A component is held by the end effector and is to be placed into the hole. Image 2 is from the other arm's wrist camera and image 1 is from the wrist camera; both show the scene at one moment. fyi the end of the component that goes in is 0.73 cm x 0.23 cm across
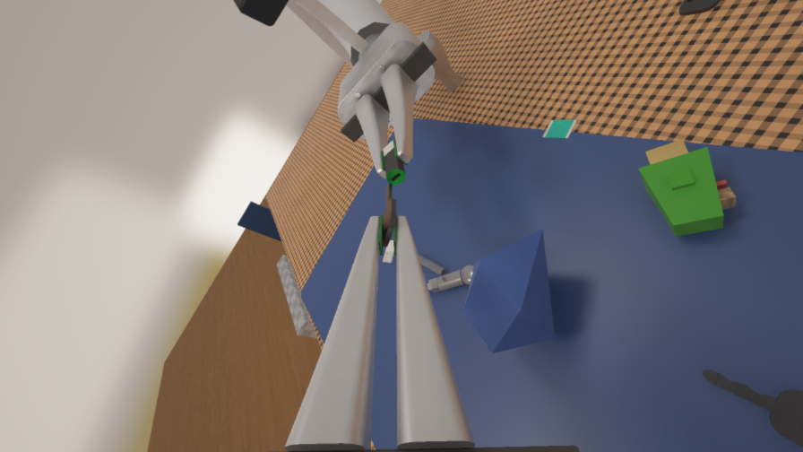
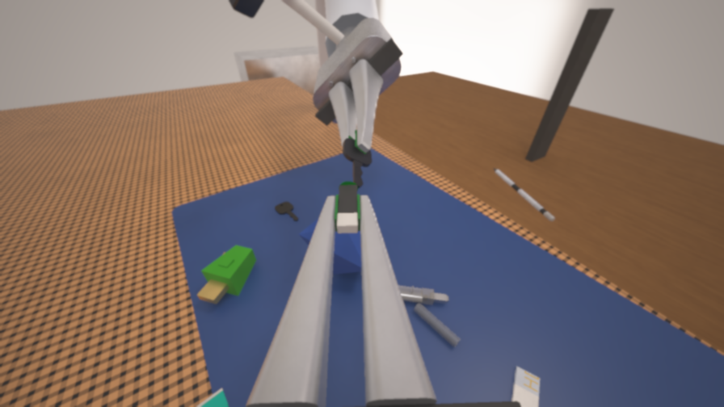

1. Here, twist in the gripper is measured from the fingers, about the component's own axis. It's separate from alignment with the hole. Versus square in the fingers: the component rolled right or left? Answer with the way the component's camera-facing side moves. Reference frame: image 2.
Left
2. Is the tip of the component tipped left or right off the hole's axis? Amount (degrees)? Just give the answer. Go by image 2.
0 degrees
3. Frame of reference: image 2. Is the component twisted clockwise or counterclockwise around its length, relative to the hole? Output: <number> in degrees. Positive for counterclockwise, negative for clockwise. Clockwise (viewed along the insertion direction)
30
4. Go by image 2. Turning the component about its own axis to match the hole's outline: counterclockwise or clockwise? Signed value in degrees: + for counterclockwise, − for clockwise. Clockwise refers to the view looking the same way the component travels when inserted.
-30
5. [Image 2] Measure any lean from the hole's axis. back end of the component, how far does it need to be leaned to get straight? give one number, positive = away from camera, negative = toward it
+7°
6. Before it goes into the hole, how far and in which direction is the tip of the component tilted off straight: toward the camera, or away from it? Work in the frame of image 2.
7° away from the camera
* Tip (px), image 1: [389, 185]
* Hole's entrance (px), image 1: [395, 177]
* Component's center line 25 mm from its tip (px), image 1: [388, 208]
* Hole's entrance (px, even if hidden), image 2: [348, 188]
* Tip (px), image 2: [358, 187]
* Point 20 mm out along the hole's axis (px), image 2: [348, 172]
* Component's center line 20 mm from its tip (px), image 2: [357, 168]
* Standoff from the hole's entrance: 2.2 mm
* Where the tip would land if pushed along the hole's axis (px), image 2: [358, 189]
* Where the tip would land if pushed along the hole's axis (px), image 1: [389, 183]
